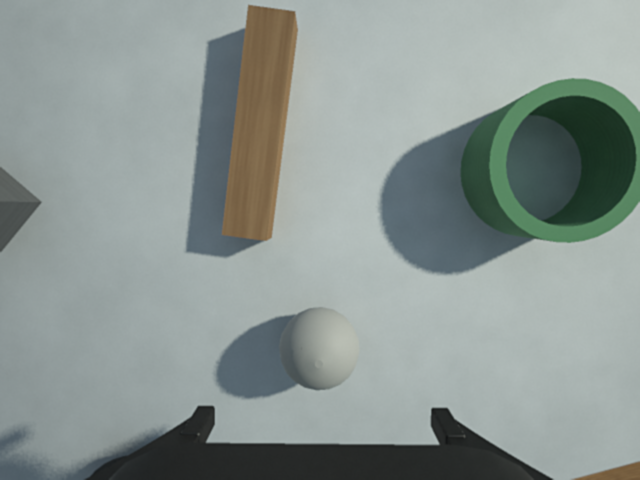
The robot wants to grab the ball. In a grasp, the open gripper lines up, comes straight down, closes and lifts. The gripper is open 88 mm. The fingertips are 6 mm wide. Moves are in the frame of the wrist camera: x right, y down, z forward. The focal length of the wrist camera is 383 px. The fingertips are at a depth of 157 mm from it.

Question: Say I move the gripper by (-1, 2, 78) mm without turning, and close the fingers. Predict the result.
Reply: It slips out of the fingers as they lift.

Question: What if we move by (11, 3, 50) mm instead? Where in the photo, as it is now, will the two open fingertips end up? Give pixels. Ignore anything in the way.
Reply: (261, 379) and (424, 380)

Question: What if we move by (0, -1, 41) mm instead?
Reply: (237, 375) and (407, 377)

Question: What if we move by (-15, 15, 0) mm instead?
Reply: (178, 452) and (393, 454)

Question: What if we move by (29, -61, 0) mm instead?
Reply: (285, 266) and (500, 267)
